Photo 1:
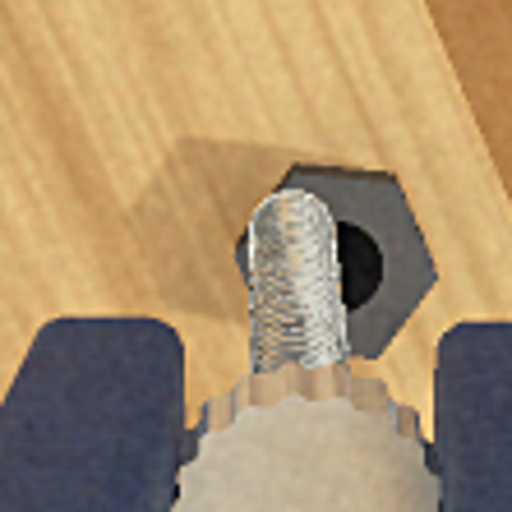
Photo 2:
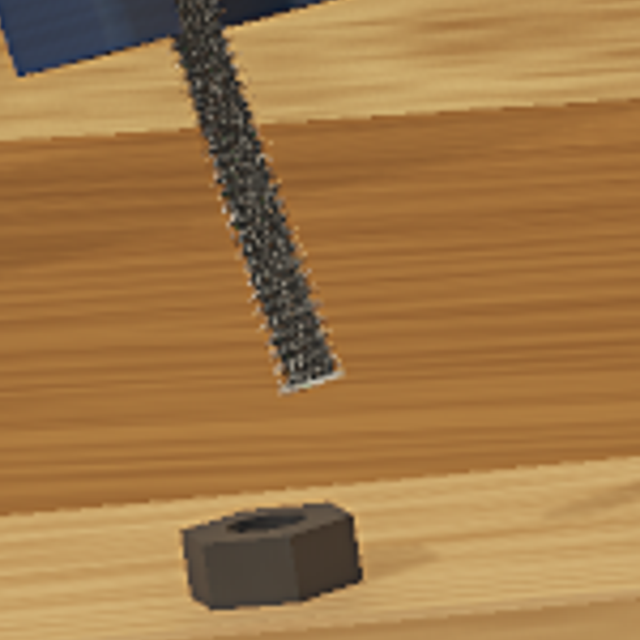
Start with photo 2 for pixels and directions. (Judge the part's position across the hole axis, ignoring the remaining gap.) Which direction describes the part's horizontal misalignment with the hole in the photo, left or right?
Right
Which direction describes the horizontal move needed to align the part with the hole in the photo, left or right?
Left
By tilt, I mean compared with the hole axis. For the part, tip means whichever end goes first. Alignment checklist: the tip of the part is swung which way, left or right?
right
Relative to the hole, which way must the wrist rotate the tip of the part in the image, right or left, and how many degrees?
Left, 10 degrees
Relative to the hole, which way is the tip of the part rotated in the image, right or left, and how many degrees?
Right, 10 degrees
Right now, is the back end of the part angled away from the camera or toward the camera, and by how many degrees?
Away from the camera, 7 degrees
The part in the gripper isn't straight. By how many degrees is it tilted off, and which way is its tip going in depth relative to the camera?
7°, tip toward the camera
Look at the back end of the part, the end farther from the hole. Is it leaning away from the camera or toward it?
Away
